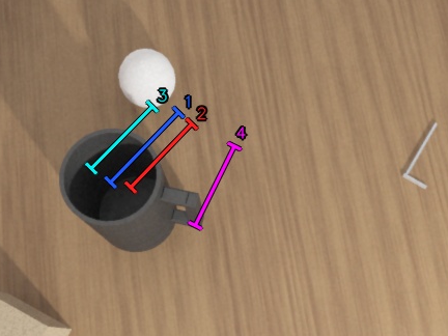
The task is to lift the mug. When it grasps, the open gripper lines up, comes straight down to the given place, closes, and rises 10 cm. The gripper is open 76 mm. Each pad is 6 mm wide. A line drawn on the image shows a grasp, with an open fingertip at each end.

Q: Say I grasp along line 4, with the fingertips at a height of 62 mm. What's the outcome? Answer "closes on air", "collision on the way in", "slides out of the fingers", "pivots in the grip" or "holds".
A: slides out of the fingers
